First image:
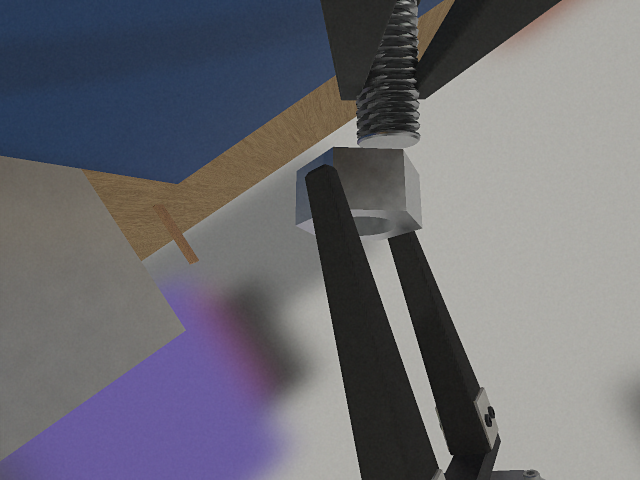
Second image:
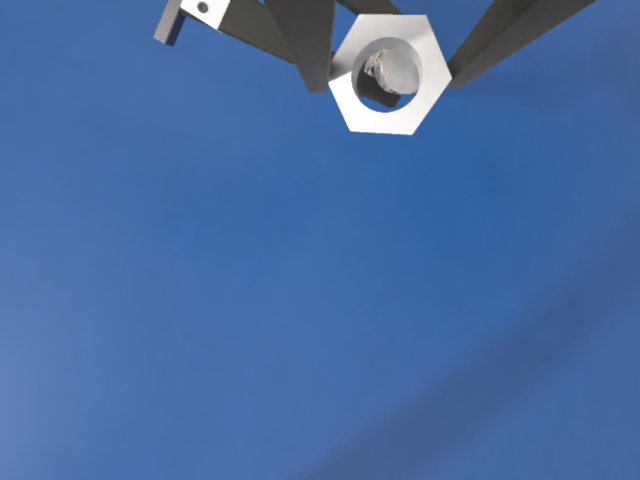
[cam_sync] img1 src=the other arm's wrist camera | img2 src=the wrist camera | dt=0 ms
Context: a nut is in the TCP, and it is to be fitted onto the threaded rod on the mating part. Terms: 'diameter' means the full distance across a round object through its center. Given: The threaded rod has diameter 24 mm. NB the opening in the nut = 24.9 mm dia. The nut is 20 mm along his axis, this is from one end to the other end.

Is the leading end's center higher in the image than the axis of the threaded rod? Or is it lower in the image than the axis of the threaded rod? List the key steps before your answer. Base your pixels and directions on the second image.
Leading end at (387, 83), threaded rod at (407, 64)
Gap along the axis ≈ 11.4 mm
Pushed straight on, it lands at (382, 84)
Its miss has a component of 20.0 px down in the image
Scale that way ≈ 2.56 px/mm
Offset = 20.0 / 2.56 = 7.8 mm
=> Lower

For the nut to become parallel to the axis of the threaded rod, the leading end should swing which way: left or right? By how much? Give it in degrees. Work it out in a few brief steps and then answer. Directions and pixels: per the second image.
Leading end at (387, 83)
20 mm back along its center line: (386, 75)
If it were straight, that would be at (398, 81)
The difference has a component of 11.7 px left
At about 2.83 px/mm, that's 11.7 / 2.83 = 4.1 mm
Its back end leans asin(4.1 / 20) = 12° that way, so its leading end points right
=> Left, 12°

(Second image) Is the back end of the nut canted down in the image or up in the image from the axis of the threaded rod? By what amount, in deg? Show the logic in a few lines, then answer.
Leading end at (387, 83)
20 mm back along its center line: (386, 75)
If it were straight, that would be at (398, 81)
The difference has a component of 5.4 px up in the image
At about 3.07 px/mm, that's 5.4 / 3.07 = 1.8 mm
Its back end leans asin(1.8 / 20) = 5° that way, so its leading end points down in the image
=> Up, 5°

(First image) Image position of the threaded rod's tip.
(388, 143)

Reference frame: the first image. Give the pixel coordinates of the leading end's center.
(358, 172)

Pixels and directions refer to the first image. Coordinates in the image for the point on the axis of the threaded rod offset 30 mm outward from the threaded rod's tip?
(390, 224)

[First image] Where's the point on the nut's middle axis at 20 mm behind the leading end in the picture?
(359, 225)

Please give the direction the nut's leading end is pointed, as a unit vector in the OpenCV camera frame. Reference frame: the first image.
[0.00, -0.97, 0.24]

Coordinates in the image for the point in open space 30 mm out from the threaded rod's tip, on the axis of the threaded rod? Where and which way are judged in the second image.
(427, 57)

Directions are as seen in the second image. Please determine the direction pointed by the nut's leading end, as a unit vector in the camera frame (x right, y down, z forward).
[0.18, -0.25, 0.95]

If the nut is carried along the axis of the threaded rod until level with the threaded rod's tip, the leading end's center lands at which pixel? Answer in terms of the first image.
(357, 140)

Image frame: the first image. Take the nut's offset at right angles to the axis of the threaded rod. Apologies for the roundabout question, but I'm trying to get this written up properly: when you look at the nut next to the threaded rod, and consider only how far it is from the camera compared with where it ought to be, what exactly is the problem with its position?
It's too close to the camera

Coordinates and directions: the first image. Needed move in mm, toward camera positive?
-6.6 mm
